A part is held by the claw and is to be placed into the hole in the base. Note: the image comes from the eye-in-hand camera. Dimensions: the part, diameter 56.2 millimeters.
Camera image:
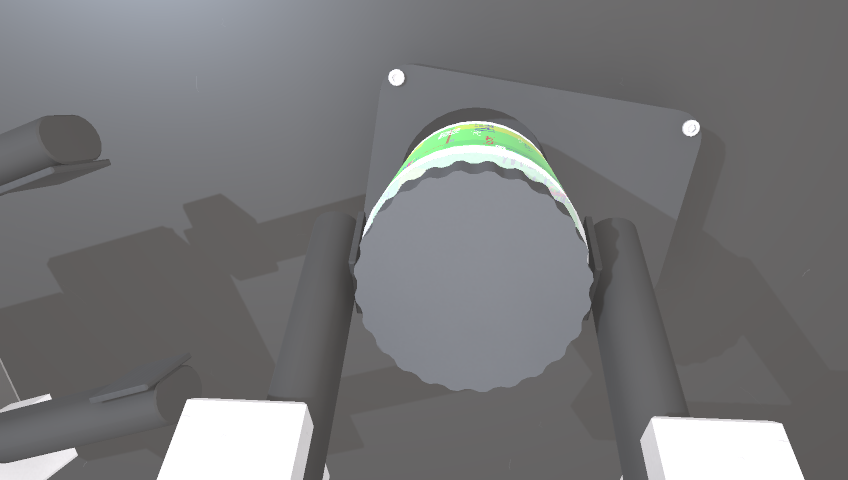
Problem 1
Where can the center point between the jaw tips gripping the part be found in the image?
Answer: (472, 240)
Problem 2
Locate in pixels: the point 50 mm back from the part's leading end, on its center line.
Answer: (473, 245)
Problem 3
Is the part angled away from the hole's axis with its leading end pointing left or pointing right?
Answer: Right
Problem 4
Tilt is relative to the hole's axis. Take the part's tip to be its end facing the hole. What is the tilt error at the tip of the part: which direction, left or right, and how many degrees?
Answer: Right, 2°
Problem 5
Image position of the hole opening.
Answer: (474, 183)
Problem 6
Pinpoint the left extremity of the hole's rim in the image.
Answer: (400, 182)
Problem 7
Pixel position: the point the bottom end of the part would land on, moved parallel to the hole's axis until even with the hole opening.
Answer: (473, 186)
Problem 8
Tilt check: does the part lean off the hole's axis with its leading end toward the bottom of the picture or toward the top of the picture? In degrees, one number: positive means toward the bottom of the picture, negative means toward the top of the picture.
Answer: 0
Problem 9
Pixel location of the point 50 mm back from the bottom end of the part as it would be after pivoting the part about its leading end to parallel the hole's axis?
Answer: (479, 244)
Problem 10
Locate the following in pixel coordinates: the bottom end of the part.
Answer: (475, 200)
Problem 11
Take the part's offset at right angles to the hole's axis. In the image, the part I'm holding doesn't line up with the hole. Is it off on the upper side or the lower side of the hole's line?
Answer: lower
